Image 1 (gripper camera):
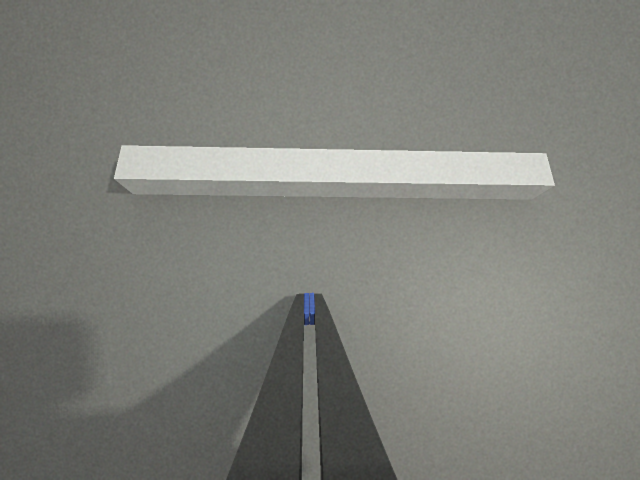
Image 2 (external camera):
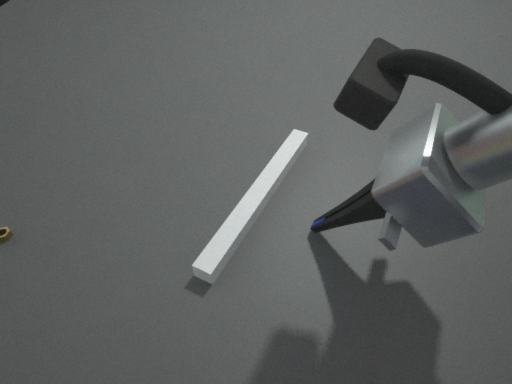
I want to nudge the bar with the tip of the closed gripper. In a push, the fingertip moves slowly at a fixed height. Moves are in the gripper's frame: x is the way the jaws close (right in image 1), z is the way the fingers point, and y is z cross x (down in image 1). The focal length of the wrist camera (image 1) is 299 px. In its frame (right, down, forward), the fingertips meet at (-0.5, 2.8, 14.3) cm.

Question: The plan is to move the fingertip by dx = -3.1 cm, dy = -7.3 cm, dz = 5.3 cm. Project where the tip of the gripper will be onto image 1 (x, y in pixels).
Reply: (253, 138)

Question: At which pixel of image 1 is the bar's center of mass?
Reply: (337, 173)

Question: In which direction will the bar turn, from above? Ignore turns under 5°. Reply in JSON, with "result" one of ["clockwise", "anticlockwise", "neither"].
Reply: {"result": "clockwise"}

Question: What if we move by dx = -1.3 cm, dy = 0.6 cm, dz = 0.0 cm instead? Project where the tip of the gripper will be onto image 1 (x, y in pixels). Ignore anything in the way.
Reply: (283, 310)

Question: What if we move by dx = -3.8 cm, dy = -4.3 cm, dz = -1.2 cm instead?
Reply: (212, 219)

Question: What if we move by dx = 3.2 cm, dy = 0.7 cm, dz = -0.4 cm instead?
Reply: (375, 314)

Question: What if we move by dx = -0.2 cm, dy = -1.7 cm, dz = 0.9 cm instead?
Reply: (303, 258)

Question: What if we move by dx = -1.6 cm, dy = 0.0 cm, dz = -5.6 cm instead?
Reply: (258, 394)
